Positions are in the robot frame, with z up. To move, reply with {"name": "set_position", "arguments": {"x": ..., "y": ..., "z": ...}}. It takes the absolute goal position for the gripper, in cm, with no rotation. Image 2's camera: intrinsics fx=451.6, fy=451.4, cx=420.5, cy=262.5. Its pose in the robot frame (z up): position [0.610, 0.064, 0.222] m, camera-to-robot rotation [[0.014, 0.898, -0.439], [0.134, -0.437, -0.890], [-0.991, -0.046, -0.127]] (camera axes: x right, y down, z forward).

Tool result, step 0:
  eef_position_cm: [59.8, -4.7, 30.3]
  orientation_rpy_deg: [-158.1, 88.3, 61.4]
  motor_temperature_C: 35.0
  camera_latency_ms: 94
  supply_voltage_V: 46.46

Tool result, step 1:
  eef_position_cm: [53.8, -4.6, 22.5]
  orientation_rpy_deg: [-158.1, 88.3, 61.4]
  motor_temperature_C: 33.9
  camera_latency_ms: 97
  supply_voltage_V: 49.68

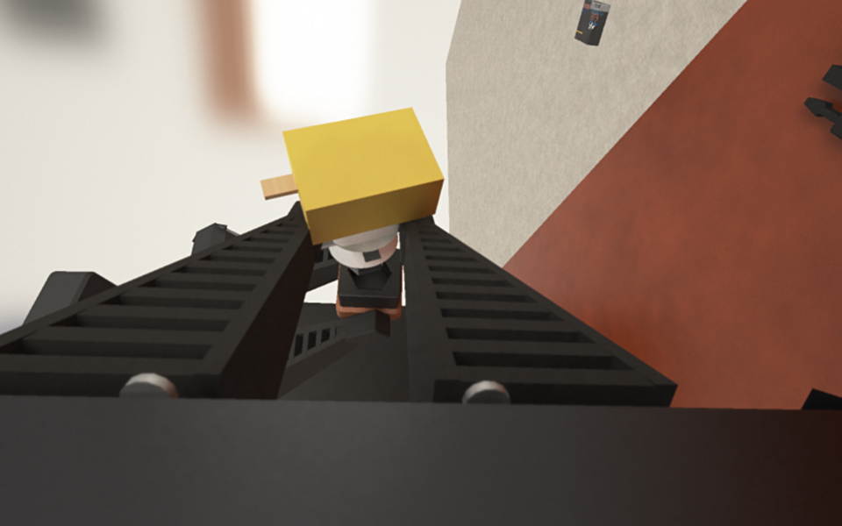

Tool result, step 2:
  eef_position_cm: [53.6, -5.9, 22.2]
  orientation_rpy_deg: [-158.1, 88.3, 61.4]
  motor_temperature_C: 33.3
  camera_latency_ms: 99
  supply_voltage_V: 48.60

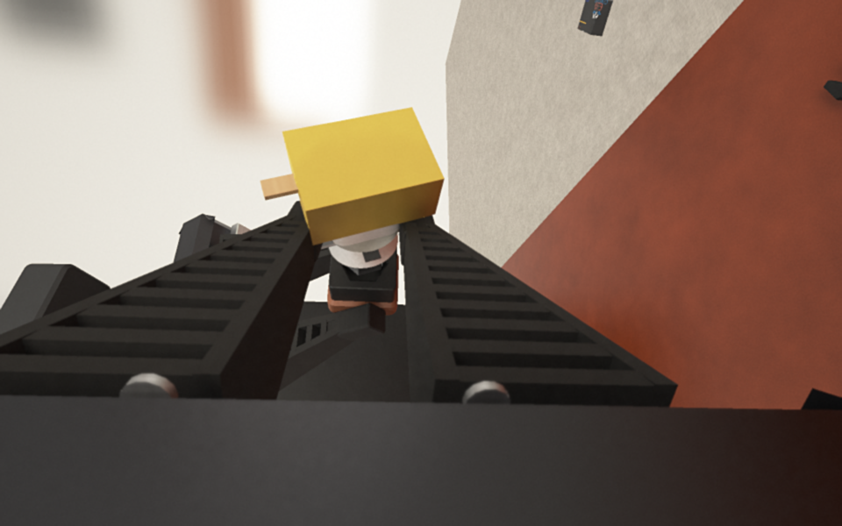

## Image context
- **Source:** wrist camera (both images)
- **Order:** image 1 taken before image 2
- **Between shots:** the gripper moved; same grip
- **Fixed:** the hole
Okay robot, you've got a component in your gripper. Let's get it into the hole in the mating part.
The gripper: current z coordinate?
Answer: 22.2 cm
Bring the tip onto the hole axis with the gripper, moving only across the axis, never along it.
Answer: {"name": "set_position", "arguments": {"x": 53.6, "y": -5.9, "z": 22.2}}
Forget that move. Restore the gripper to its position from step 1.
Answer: {"name": "set_position", "arguments": {"x": 53.8, "y": -4.6, "z": 22.5}}
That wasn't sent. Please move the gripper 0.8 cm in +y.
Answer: {"name": "set_position", "arguments": {"x": 53.6, "y": -5.1, "z": 22.2}}
